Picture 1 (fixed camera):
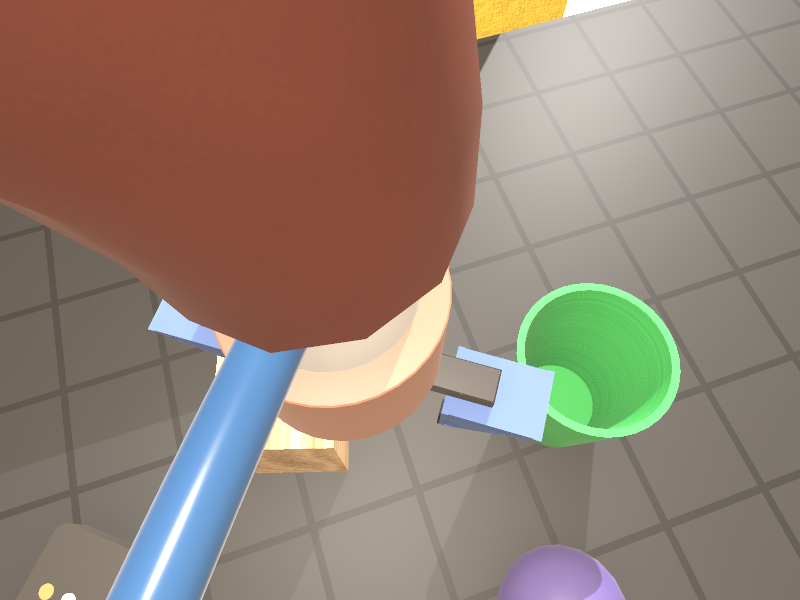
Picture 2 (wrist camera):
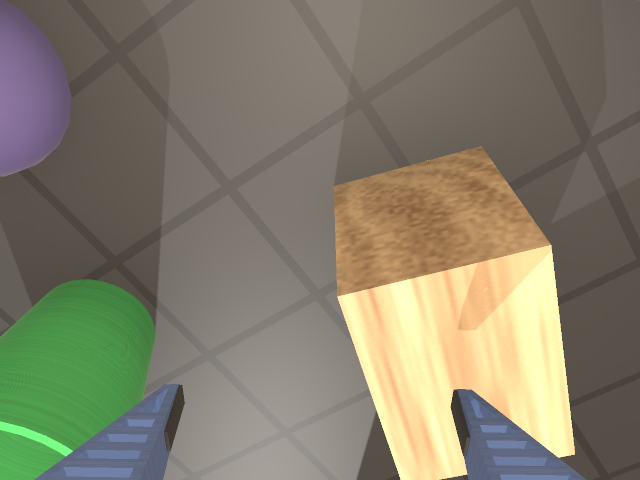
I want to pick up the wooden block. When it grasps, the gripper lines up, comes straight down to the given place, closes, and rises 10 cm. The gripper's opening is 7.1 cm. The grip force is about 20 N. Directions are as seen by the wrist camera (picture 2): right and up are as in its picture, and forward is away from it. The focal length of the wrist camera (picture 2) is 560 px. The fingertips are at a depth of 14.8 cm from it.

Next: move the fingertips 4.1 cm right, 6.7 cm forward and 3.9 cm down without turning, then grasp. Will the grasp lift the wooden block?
No.

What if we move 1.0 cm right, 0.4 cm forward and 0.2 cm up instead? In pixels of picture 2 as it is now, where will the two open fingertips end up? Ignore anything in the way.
[222, 381] and [483, 385]

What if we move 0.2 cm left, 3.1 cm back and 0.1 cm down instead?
[139, 440] and [479, 446]
